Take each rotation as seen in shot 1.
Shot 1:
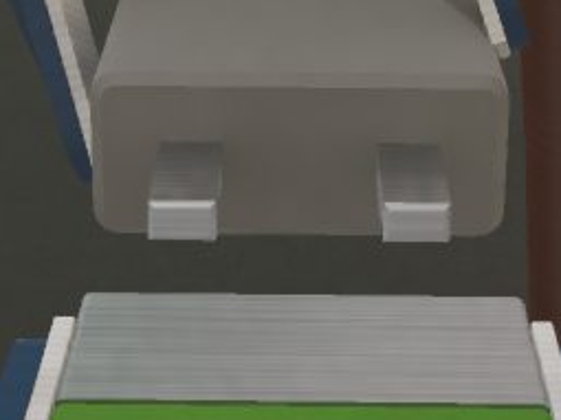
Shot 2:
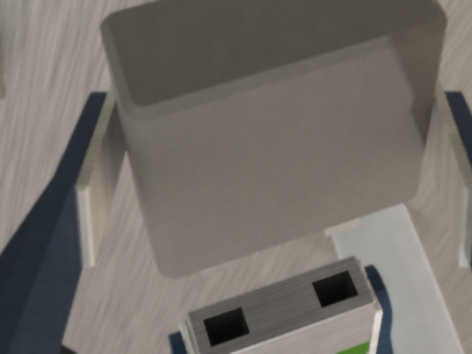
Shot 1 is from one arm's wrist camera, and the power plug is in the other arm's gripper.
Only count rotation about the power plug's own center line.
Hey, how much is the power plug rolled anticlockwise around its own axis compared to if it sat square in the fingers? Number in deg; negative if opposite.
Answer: -20
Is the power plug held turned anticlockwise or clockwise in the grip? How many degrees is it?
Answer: clockwise, 20 degrees
